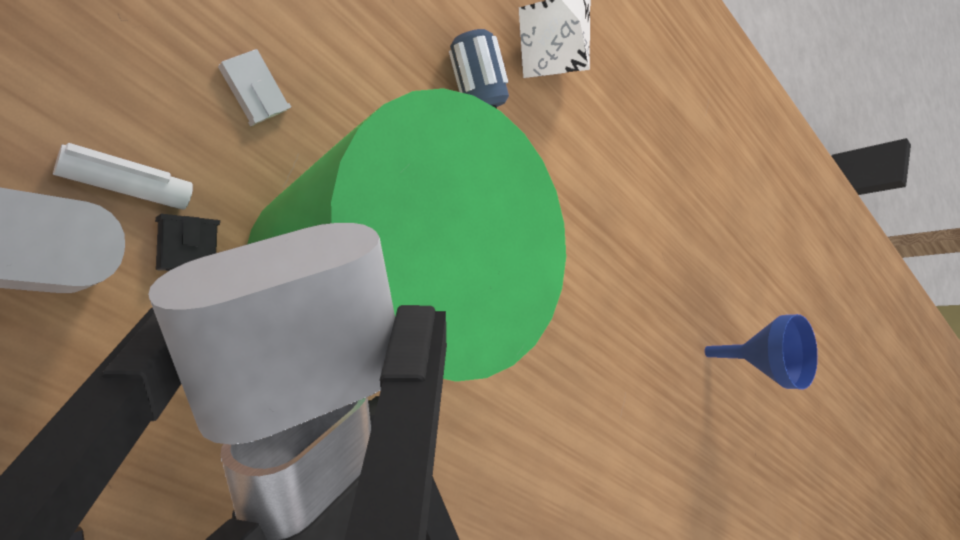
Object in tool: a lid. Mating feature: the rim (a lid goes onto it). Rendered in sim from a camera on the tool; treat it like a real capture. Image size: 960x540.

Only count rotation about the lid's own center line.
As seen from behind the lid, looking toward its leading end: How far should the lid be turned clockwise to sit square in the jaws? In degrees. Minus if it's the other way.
30
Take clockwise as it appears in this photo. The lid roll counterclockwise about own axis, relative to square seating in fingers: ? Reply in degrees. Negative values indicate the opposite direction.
30
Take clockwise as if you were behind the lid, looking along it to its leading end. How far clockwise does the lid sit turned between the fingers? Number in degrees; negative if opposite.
-30
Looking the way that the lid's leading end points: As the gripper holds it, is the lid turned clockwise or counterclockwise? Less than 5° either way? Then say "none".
counterclockwise
